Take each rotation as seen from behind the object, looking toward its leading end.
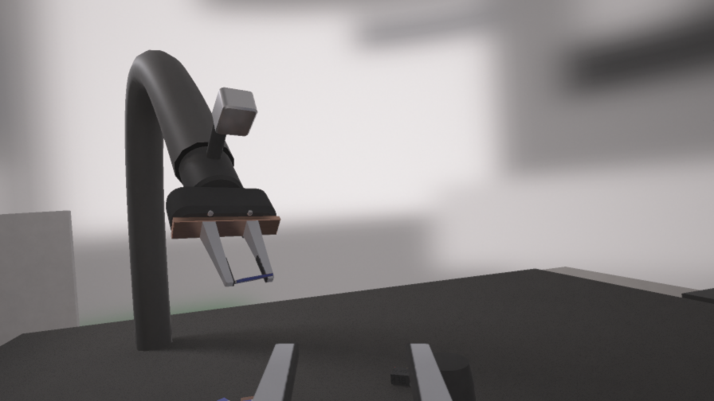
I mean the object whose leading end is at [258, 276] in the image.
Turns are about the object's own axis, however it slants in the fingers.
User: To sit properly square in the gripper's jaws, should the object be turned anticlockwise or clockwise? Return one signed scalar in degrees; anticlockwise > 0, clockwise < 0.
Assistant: +4
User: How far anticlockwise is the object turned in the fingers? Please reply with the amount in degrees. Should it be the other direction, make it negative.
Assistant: -4
